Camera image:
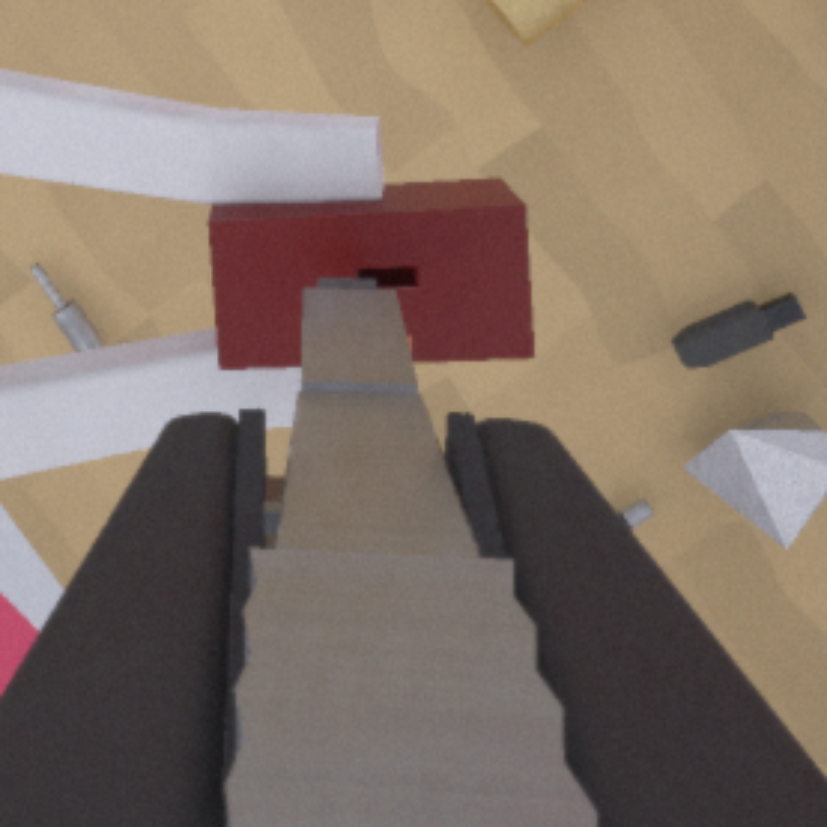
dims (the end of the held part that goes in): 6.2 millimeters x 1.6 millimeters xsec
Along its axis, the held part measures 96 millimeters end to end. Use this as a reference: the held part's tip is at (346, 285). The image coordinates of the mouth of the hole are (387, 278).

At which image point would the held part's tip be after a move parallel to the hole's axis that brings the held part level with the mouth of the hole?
(344, 275)
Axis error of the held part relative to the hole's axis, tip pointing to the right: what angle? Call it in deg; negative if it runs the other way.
+1
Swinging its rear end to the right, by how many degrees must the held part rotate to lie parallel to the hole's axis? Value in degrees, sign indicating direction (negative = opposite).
+1
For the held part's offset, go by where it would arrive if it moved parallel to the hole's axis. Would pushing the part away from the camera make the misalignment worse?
No
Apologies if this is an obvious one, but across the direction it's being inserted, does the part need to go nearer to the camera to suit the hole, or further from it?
further
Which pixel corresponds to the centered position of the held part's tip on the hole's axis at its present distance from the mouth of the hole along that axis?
(390, 288)
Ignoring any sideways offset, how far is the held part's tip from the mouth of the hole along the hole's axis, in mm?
4 mm
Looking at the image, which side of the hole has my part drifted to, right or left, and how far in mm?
Left, 5 mm
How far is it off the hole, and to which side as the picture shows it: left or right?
5 mm to the left
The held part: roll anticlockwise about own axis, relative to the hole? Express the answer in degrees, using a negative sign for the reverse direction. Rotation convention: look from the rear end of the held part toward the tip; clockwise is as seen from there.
-3
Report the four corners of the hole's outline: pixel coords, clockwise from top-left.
(356, 270), (417, 267), (418, 286), (357, 289)
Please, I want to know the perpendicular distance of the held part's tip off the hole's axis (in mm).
5 mm
